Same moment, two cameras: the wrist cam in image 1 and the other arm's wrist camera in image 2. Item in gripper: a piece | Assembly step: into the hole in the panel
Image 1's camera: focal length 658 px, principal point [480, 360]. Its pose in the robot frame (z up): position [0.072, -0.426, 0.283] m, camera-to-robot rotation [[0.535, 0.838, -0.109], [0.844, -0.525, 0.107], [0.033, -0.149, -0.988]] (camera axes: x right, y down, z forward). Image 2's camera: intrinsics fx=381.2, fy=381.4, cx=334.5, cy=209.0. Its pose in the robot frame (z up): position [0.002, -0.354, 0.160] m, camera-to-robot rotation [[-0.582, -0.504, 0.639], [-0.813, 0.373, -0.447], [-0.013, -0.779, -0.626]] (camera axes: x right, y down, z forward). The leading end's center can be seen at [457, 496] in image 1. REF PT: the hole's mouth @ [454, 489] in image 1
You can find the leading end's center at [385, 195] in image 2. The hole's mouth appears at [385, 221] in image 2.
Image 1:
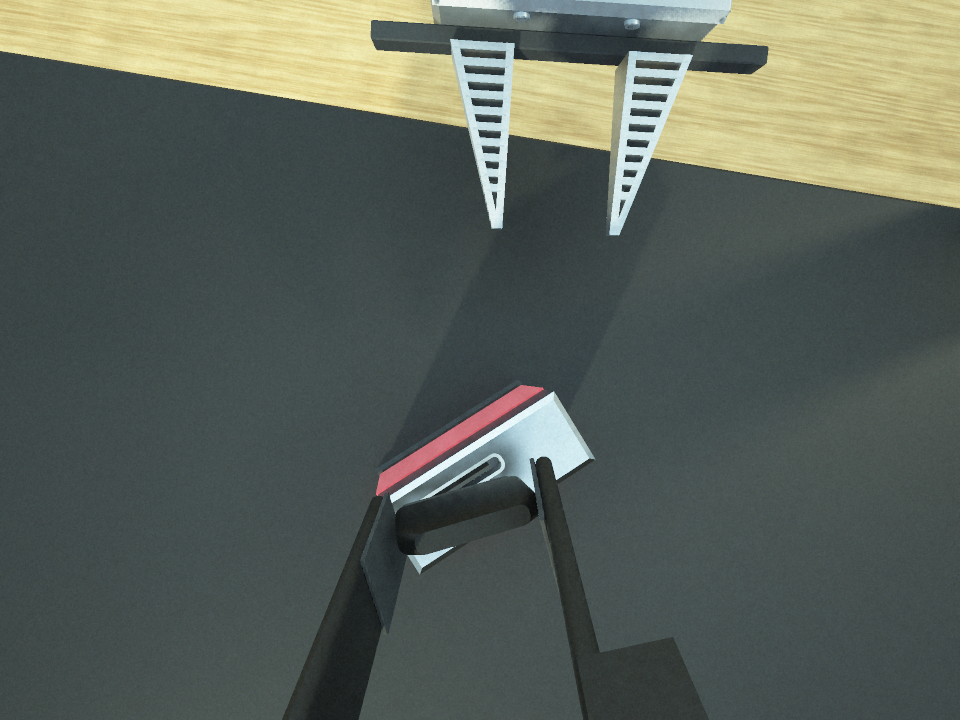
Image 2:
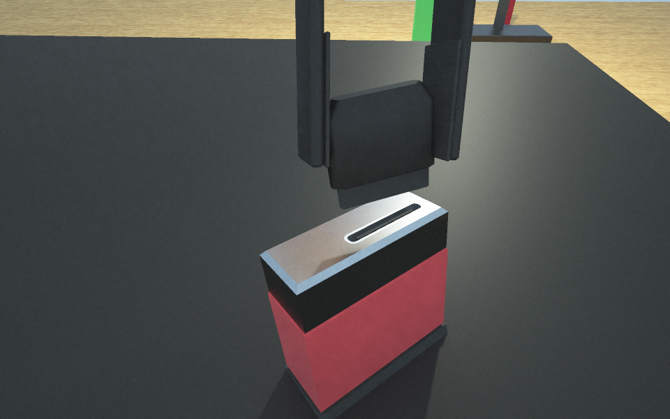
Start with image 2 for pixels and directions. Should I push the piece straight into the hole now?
No. Twist the piece 17 degrees anticlockwise, as seen from its rear end. Then push it straight in.
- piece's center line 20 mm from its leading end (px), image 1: [465, 512]
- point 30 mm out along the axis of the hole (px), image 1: [463, 509]
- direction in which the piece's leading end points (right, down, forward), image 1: [-0.14, -0.01, 0.99]
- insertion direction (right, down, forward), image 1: [-0.12, 0.02, 0.99]
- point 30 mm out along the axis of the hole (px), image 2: [382, 146]
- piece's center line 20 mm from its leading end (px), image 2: [381, 143]
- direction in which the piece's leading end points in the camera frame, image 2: [0.13, 0.86, 0.49]
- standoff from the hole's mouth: 1.1 cm
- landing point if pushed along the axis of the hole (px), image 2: [386, 221]
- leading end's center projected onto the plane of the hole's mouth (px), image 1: [454, 489]
